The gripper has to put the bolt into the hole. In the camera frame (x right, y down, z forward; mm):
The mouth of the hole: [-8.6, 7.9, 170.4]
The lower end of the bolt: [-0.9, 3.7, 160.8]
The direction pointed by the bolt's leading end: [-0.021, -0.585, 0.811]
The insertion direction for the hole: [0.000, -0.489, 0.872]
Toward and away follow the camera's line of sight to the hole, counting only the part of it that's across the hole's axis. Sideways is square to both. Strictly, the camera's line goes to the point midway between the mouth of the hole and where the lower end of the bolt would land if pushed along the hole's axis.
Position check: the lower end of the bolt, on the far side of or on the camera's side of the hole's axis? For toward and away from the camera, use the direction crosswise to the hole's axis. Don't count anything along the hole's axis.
camera's side

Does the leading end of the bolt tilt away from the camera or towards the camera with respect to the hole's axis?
towards

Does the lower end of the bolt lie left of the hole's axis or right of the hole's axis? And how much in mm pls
right, 7.2 mm

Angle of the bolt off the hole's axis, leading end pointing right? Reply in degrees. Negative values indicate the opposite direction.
-1.5
